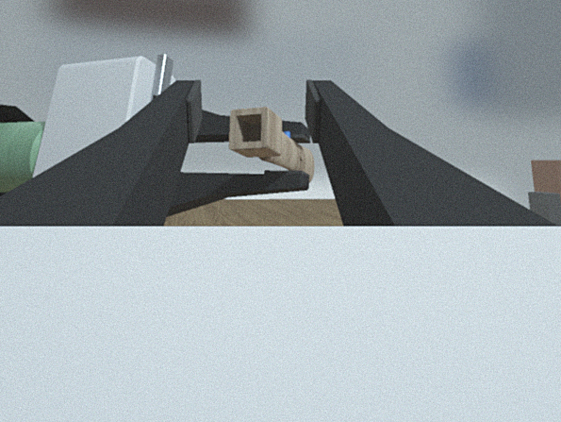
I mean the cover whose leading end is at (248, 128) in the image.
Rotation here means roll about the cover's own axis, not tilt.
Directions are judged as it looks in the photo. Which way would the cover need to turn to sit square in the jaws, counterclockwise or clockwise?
Clockwise
